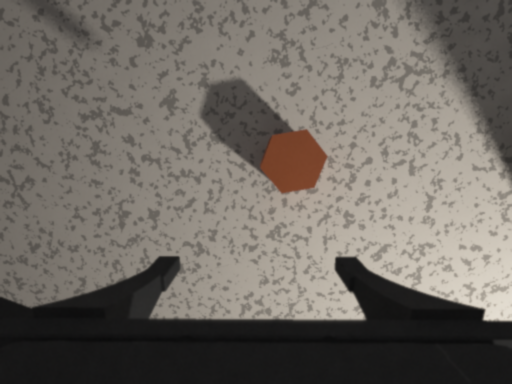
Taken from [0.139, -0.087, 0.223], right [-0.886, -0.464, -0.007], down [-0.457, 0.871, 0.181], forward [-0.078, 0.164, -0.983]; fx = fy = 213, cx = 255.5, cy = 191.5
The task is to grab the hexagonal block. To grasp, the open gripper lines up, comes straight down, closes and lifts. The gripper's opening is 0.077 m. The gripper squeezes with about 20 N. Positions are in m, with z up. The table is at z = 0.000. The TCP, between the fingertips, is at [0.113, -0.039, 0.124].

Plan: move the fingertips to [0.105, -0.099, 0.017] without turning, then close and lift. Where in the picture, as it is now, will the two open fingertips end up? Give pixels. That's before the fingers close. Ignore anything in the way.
[253, 158] and [334, 158]

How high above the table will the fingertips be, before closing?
0.017 m

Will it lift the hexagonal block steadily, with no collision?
Yes.
